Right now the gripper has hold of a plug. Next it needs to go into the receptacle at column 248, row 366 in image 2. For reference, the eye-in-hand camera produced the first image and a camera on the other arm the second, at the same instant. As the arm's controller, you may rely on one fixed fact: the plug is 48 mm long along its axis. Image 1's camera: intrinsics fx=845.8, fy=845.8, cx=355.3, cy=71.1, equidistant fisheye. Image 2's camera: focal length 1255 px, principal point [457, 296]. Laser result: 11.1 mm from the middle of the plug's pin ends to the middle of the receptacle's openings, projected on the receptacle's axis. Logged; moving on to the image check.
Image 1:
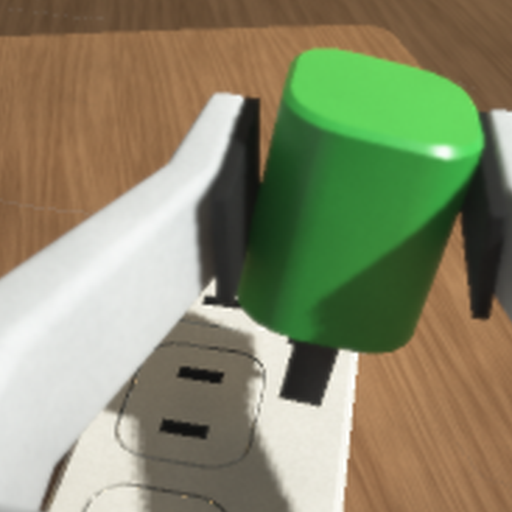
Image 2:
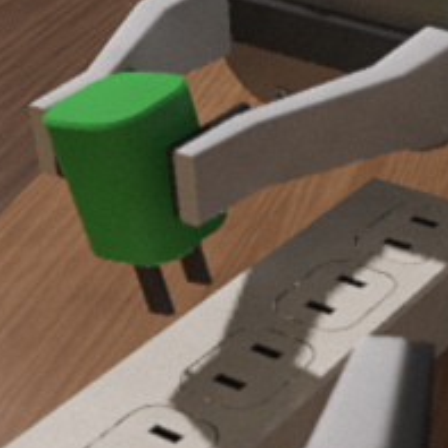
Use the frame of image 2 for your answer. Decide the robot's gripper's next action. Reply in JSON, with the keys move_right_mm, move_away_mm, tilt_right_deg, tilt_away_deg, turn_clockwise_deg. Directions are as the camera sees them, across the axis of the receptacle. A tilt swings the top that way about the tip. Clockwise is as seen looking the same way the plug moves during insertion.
{"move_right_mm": 12.0, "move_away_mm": -13.1, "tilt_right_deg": 9, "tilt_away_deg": -4, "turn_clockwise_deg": 2}
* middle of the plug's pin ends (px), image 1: [302, 372]
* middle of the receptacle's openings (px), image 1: [192, 401]
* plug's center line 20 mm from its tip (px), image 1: [333, 271]
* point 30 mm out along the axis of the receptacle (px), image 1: [187, 257]
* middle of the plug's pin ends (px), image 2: [182, 298]
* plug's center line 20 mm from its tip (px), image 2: [155, 219]
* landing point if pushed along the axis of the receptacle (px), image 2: [188, 339]
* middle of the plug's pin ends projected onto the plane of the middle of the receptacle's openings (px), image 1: [299, 420]
